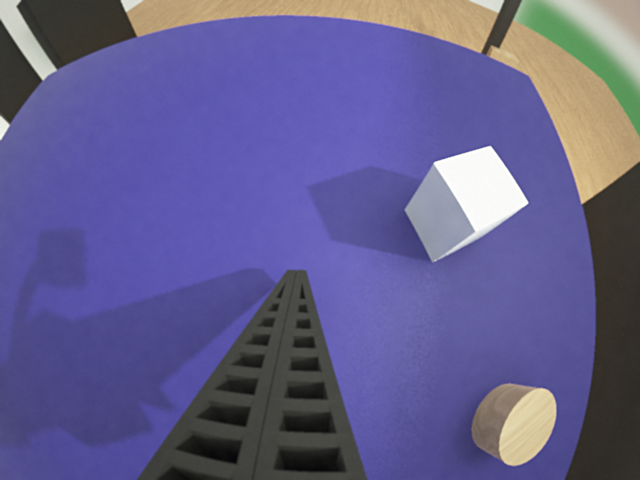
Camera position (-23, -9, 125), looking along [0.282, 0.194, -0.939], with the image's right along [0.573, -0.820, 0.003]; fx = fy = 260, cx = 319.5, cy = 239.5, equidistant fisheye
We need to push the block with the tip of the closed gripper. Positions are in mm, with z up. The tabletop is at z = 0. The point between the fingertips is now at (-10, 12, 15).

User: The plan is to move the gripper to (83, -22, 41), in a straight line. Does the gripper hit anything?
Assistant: Yes
